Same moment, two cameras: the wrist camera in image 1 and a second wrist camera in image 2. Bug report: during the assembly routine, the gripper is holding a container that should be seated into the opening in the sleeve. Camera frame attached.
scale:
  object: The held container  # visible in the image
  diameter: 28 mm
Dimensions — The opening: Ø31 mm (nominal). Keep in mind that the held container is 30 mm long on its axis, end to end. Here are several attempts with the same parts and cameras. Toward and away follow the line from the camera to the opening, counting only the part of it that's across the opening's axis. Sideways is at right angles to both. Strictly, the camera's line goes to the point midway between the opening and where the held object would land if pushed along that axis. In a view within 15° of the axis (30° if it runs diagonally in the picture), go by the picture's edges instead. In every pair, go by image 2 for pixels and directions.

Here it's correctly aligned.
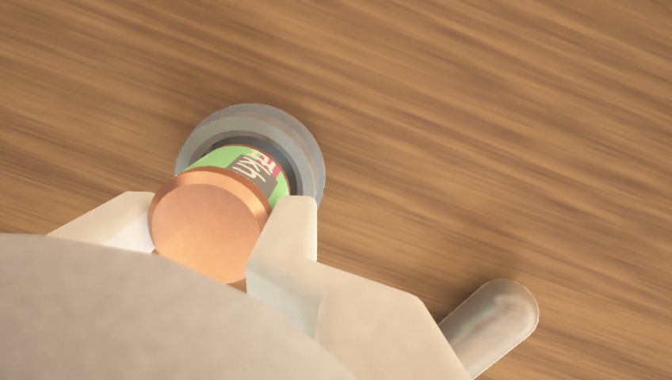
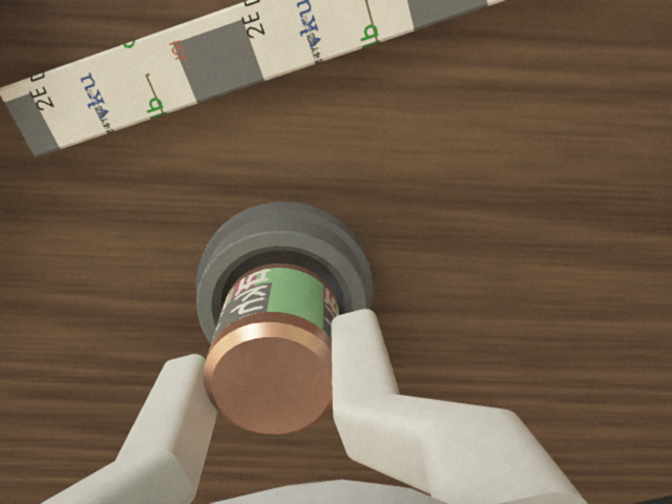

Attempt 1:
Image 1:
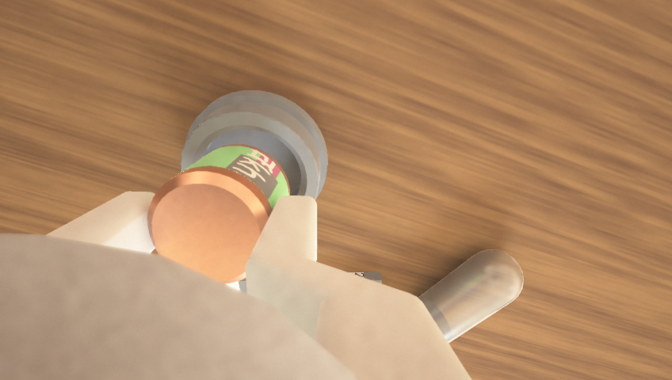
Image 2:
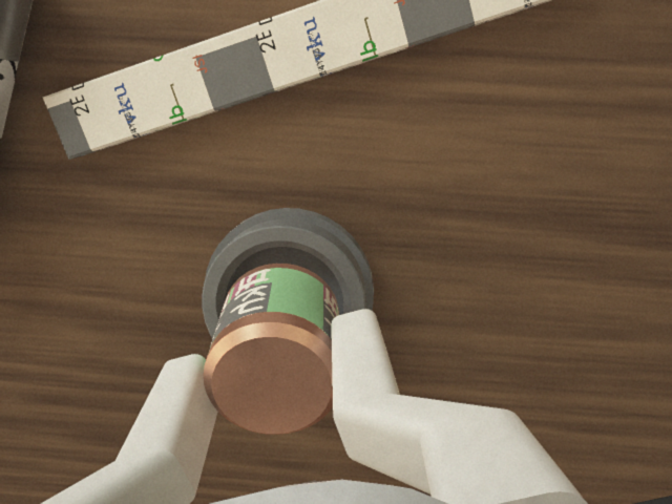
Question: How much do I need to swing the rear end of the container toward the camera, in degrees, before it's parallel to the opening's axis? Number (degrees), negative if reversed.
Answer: 8
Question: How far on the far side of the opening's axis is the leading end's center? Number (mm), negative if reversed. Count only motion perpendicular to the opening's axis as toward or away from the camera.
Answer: -1
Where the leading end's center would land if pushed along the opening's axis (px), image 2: (285, 304)
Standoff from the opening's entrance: 5 mm

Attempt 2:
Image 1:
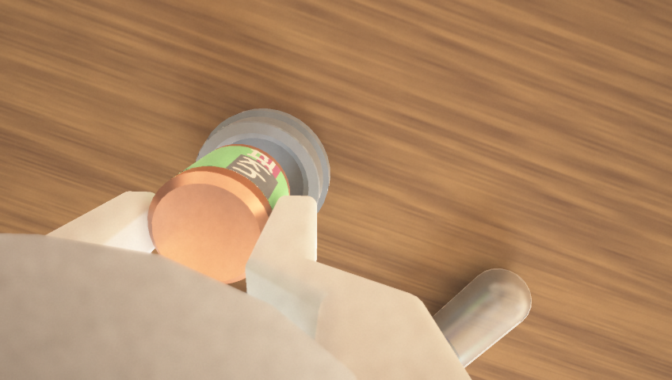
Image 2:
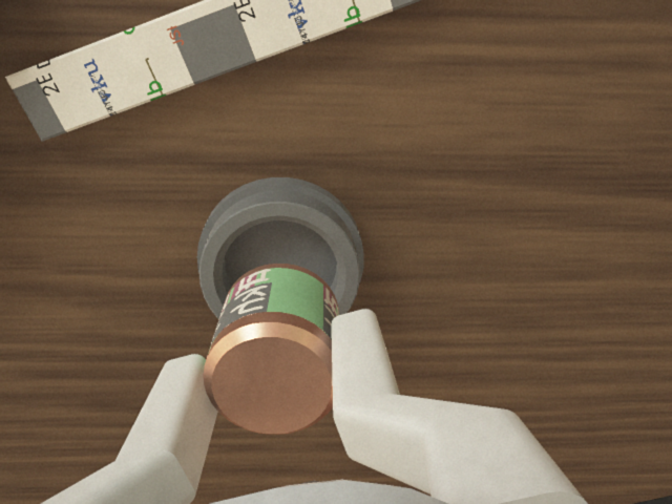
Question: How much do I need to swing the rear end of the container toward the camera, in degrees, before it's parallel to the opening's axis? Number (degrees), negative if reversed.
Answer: 1
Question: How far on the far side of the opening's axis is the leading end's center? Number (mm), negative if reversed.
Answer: 3
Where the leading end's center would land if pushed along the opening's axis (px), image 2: (283, 288)
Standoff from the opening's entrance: 12 mm

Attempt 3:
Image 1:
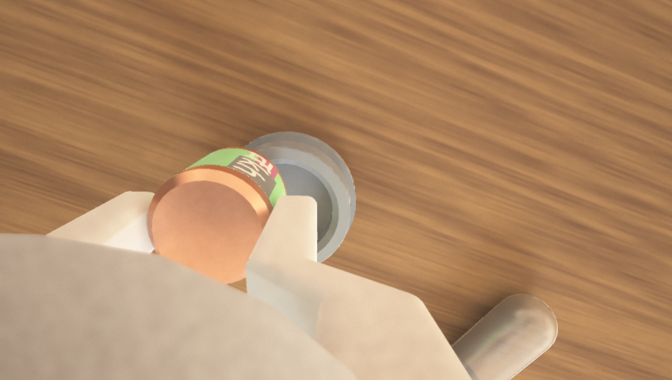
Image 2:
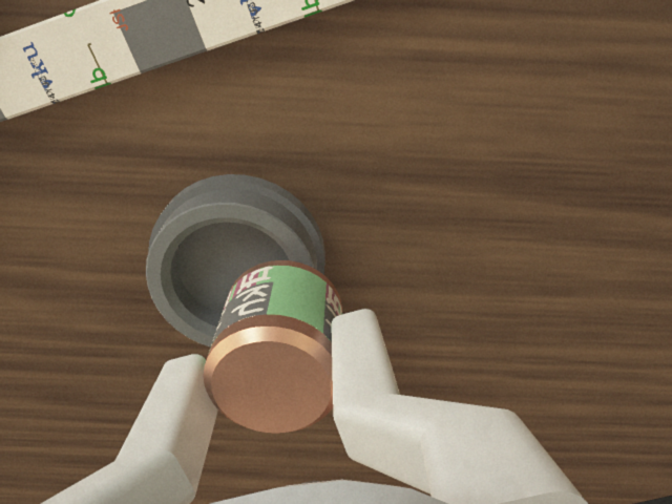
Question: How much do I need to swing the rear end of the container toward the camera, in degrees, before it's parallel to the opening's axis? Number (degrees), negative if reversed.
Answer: 2
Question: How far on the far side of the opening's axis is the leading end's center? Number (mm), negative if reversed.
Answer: 1
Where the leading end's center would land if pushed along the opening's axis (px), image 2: (286, 297)
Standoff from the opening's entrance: 4 mm

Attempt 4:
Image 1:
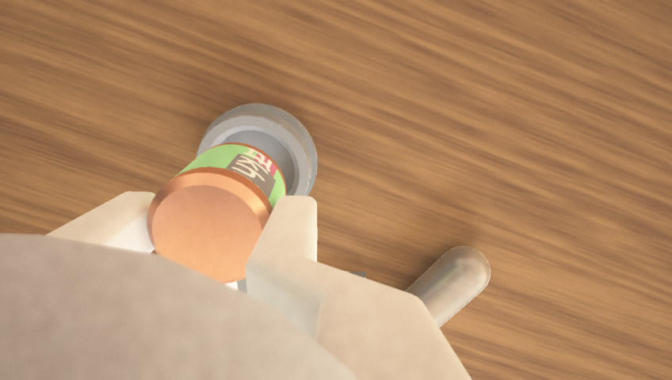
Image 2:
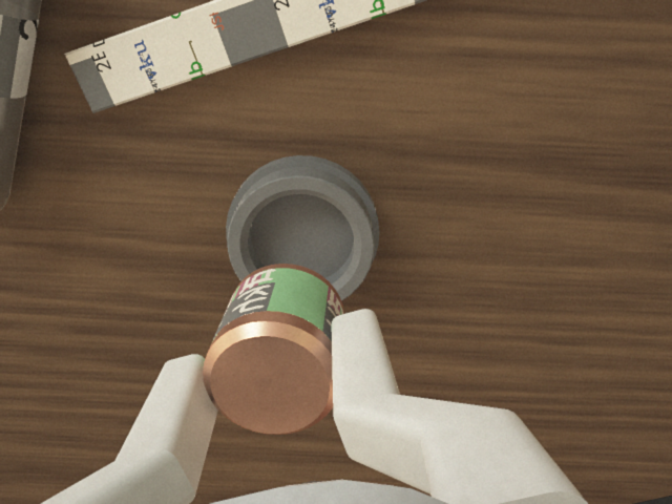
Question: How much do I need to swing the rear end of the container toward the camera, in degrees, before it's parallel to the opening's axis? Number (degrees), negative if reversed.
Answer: 1
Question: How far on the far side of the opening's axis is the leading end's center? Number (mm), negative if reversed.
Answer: 6
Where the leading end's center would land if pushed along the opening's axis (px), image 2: (296, 264)
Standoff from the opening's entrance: 27 mm
